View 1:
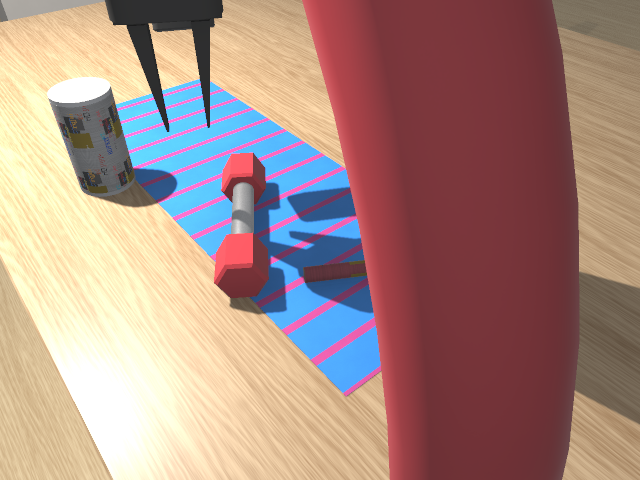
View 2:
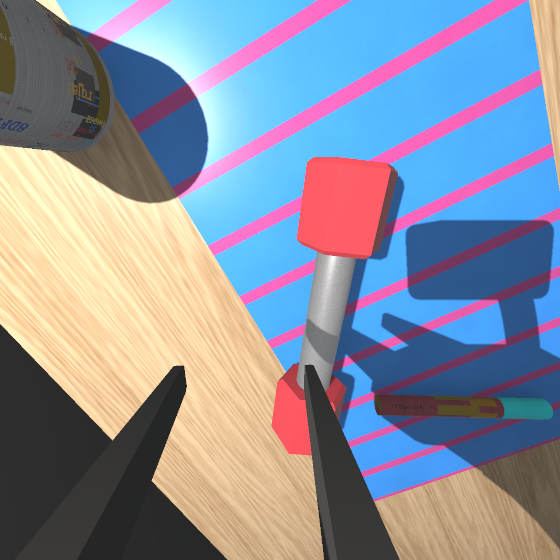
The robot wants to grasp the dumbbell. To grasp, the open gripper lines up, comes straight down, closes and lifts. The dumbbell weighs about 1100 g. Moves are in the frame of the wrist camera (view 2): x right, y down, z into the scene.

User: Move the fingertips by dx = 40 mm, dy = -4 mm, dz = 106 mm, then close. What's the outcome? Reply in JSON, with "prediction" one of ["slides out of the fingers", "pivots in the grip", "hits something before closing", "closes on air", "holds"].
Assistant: {"prediction": "holds"}

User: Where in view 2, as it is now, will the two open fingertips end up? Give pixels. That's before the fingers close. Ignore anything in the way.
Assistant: (296, 317) and (349, 317)

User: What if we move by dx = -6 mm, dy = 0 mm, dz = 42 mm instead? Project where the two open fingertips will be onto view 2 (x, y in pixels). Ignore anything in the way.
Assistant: (203, 345) and (284, 344)

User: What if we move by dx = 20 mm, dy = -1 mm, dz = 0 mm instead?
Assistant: (249, 372) and (367, 371)
